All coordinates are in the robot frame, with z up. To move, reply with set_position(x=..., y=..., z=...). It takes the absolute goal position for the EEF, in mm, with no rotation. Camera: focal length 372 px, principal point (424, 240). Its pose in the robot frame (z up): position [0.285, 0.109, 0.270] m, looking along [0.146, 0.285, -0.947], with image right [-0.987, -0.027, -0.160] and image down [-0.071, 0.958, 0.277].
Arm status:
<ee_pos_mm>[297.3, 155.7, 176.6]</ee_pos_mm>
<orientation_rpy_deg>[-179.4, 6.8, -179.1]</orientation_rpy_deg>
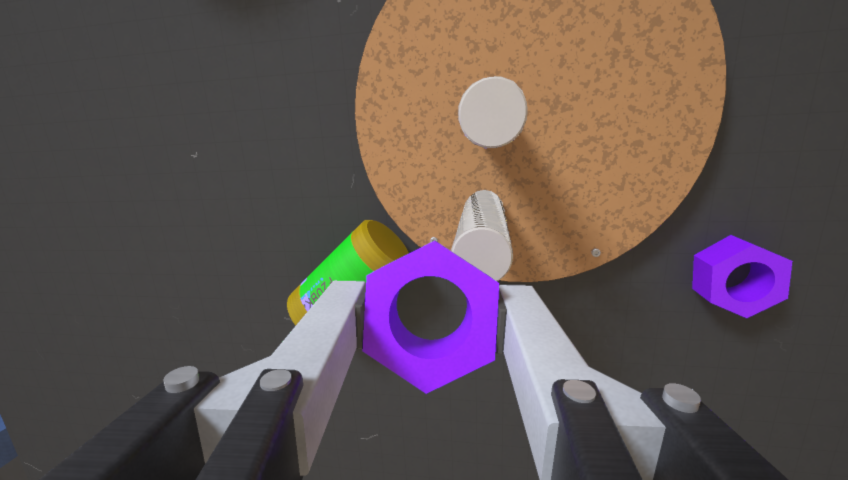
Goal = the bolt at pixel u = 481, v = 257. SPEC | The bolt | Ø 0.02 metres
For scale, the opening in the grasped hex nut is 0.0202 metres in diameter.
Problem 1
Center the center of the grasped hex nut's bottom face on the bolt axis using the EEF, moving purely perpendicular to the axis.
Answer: set_position(x=283.9, y=145.6, z=176.6)
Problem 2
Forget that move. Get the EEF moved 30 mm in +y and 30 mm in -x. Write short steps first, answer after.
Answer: Now at [297.3, 155.7, 176.6]
Move by [-30.0, 30.0, 0.0]
x: 297.3 - 30.0 = 267.3
y: 155.7 + 30.0 = 185.7
z: 176.6 + 0.0 = 176.6
Answer: set_position(x=267.3, y=185.7, z=176.6)
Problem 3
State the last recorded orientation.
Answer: [-179.4, 6.8, -179.1]
